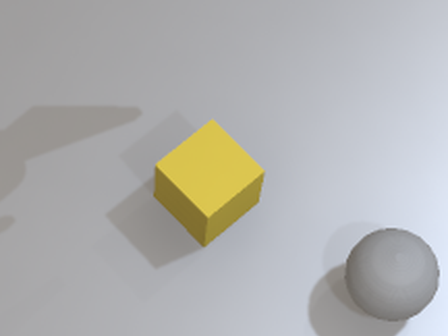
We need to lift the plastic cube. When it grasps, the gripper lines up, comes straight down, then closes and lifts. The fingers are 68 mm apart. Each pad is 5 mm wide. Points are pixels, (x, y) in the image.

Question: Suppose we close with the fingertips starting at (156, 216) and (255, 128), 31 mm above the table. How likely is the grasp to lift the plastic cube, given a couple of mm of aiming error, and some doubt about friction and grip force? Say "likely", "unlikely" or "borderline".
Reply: likely
